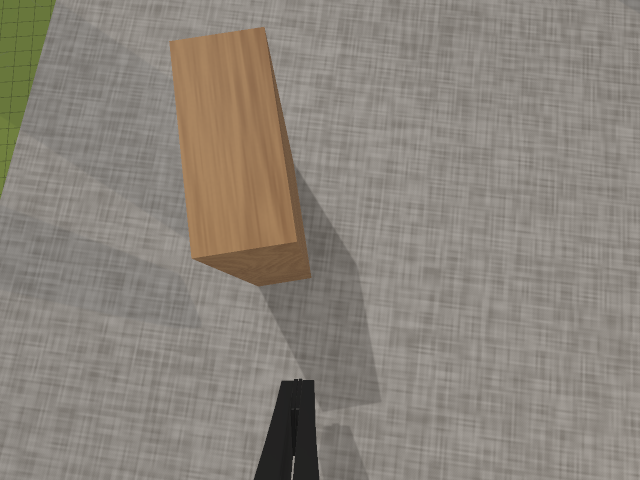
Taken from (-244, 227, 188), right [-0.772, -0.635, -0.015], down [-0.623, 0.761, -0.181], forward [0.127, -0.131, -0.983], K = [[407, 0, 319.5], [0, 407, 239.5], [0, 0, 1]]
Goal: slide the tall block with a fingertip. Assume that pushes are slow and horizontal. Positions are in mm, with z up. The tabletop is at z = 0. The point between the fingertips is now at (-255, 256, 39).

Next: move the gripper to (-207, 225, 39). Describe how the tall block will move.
It slides, and turns clockwise by about 10° (seen from above).

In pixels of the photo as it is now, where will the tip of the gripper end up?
(252, 246)
